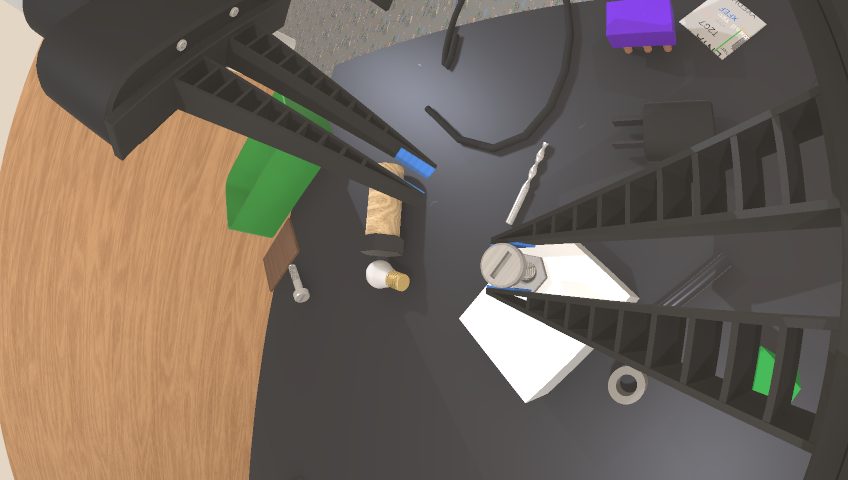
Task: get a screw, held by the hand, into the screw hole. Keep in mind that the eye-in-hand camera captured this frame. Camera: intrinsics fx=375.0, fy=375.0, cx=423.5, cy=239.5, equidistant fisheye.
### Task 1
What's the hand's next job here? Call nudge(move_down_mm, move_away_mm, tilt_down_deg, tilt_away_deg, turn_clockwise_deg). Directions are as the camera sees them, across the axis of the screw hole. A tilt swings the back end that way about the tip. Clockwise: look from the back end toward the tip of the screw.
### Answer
nudge(1.2, 4.5, -1, 14, 0)
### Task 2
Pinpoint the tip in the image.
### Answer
[527, 270]
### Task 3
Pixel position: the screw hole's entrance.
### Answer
[526, 273]
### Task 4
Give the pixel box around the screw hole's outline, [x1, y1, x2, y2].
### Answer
[518, 263, 535, 282]
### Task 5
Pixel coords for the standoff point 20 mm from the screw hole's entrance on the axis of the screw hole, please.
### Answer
[505, 268]
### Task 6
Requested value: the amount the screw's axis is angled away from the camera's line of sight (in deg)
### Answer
13°
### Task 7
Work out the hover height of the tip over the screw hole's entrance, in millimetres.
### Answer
9.2 mm
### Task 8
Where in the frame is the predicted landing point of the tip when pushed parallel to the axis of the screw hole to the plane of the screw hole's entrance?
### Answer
[535, 272]
